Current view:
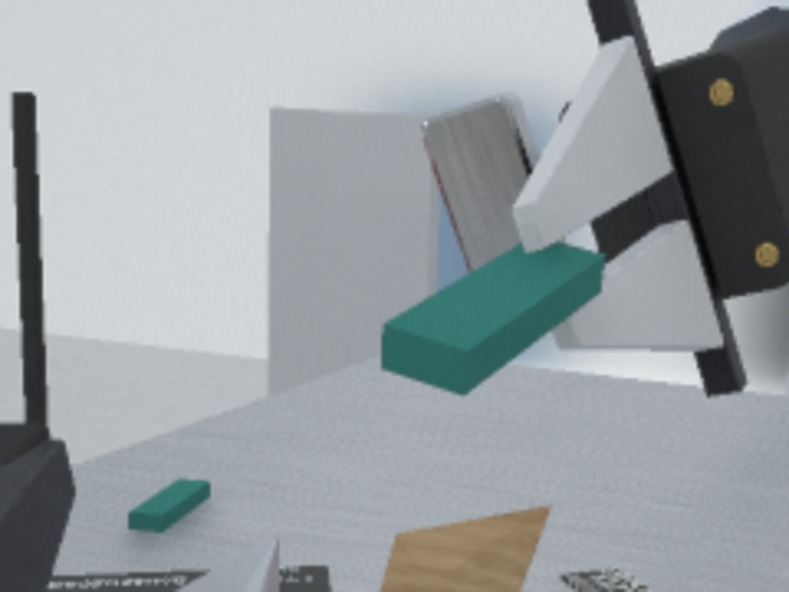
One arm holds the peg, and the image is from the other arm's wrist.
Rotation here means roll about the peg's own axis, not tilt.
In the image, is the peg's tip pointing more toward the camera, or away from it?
Toward

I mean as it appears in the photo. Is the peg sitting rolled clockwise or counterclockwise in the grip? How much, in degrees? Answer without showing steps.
27 degrees clockwise
